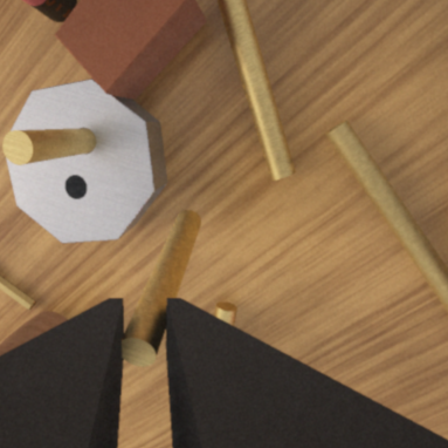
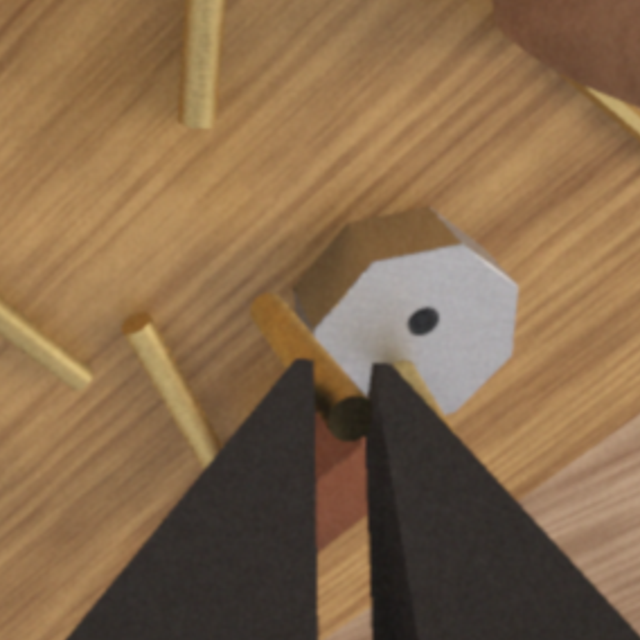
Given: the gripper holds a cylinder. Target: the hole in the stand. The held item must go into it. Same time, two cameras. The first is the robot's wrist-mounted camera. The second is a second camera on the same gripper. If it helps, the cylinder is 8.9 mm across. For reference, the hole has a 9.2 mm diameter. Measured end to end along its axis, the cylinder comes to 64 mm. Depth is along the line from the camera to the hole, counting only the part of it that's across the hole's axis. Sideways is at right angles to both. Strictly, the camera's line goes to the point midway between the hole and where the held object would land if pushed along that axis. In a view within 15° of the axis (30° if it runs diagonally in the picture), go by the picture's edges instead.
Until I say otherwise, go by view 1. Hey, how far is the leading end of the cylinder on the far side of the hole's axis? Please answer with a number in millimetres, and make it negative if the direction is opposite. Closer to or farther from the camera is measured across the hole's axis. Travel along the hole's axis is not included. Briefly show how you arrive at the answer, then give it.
View 1: tip at (188, 221), hole at (75, 187)
View 2: tip at (267, 310), hole at (423, 321)
Let g be the gap along the axis, d the offset away from view 1's camera, and s the offset downward in view 1
s ≈ 31.5 mm
In view 1 it looks -32.7 mm out along the axis: 0.44 g + 0.87 d - 0.2 s = -32.7
In view 2 it looks -23.4 mm out along the axis: 0.65 g + 0.05 d - 0.75 s = -23.4
Solving: g = 2.8 mm, d = -31.8 mm
So: -31.8

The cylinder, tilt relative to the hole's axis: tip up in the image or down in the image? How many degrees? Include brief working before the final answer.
Tip at (188, 221)
50 mm back along its center line: (152, 313)
If it were straight, that would be at (153, 267)
The difference has a component of 42.3 px down in the image
At about 4.02 px/mm, that's 42.3 / 4.02 = 10.5 mm
Its tail end leans asin(10.5 / 50) = 12° that way, so its tip points up in the image
So: up, 12 degrees

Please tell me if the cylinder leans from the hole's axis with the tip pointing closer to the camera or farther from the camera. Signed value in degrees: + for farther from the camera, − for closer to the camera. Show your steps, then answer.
Tip at (188, 221)
50 mm back along its center line: (152, 313)
If it were straight, that would be at (153, 267)
The difference has a component of 28.0 px farther from the camera
At about 3.75 px/mm, that's 28.0 / 3.75 = 7.5 mm
Its tail end leans asin(7.5 / 50) = 9° that way, so its tip points closer to the camera
So: -9
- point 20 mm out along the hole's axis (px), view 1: (50, 195)
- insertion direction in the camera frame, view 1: [0.26, -0.30, 0.92]
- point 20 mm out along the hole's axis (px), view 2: (453, 365)
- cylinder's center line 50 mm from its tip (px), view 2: (328, 388)
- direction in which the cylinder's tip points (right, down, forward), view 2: [-0.25, -0.34, 0.91]
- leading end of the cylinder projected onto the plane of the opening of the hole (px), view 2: (265, 304)
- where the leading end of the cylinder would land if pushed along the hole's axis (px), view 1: (190, 219)

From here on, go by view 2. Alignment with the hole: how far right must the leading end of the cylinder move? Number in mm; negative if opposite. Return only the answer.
33.3

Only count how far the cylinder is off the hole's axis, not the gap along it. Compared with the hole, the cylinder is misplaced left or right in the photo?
Left
